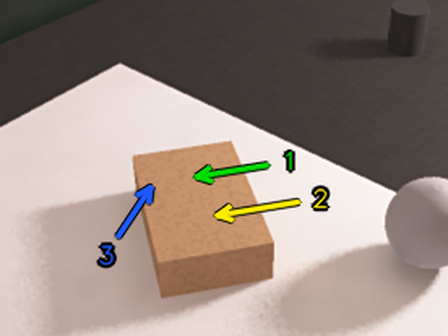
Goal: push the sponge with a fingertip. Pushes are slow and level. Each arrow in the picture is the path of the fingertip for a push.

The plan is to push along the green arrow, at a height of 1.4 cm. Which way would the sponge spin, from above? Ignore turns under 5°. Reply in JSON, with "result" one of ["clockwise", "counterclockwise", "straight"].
{"result": "counterclockwise"}

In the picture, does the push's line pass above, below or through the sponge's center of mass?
Above it

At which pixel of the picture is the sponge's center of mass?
(199, 213)

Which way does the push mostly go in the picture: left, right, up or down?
left
